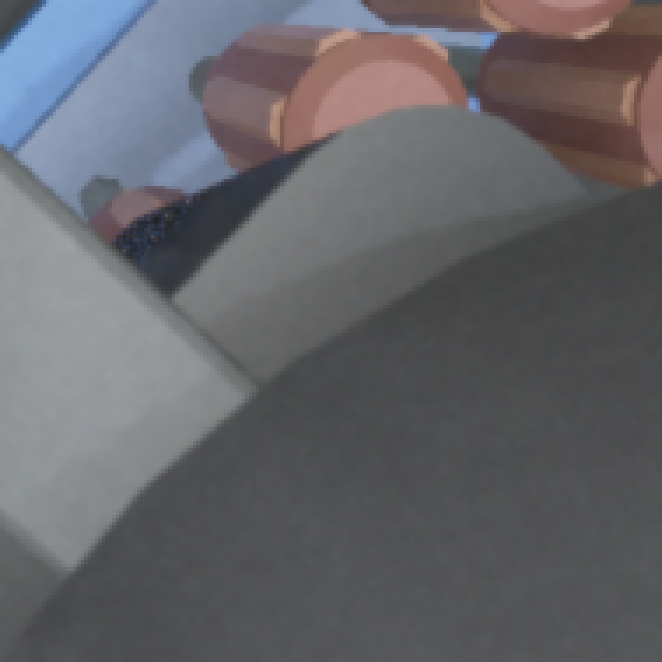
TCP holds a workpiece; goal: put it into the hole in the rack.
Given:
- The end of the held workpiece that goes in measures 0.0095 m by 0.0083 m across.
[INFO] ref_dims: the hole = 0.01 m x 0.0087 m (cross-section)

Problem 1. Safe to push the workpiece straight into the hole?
Yes. It's lined up and straight, so guide it straight in.

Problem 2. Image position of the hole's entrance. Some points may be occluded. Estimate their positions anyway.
(101, 198)

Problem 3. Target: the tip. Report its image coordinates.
(102, 200)

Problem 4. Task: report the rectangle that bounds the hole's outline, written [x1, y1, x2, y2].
[78, 175, 124, 221]

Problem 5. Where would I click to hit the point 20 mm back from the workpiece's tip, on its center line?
(114, 215)

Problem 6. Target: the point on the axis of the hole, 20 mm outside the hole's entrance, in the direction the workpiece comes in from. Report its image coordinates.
(113, 212)

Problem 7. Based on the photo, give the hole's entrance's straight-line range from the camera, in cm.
29.7 cm

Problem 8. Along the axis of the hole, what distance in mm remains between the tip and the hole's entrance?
Unclear when looking along the axis: roughly 0 to 28 mm. A side view would settle it.

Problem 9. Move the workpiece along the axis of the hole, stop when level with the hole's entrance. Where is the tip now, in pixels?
(100, 198)

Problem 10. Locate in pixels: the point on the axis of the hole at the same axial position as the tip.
(103, 200)
